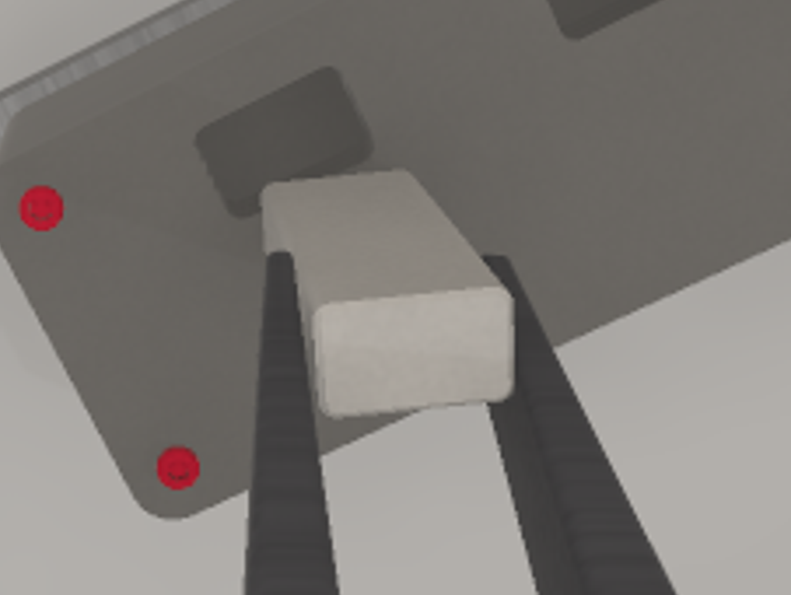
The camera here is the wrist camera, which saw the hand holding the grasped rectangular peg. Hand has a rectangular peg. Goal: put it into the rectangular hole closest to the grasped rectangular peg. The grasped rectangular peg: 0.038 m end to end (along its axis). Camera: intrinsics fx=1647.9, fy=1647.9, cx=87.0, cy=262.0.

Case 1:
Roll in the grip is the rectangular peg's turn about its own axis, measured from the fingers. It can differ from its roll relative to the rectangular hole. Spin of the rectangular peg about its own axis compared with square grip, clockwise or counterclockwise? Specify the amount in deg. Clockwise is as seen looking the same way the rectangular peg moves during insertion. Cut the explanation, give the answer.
6.8 degrees counterclockwise
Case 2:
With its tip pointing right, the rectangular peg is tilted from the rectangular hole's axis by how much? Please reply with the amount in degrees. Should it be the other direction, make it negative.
-1.1
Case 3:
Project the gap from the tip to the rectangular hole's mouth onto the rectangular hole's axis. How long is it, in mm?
Unclear from nearly end-on: about 0 to 9 mm. A side view would help.
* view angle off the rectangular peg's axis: 17.4 degrees
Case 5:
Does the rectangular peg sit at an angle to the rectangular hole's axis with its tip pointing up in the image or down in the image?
up
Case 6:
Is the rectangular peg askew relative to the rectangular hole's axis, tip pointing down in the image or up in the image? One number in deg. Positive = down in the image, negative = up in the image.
-2.2
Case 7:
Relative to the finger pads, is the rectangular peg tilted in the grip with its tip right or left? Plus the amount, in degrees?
1.1 degrees left
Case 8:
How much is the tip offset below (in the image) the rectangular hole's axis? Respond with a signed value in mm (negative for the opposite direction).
+7.4
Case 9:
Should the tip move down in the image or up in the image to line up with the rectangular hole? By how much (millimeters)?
7.4 mm up
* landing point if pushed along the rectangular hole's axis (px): [338, 219]
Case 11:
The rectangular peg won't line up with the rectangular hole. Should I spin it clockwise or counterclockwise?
Spin it 20.9° counterclockwise.
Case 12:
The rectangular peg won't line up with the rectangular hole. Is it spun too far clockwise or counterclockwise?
It's spun 20.9° too far clockwise.
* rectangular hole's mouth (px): [284, 143]
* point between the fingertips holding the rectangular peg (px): [380, 288]
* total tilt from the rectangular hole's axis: 2.4 degrees
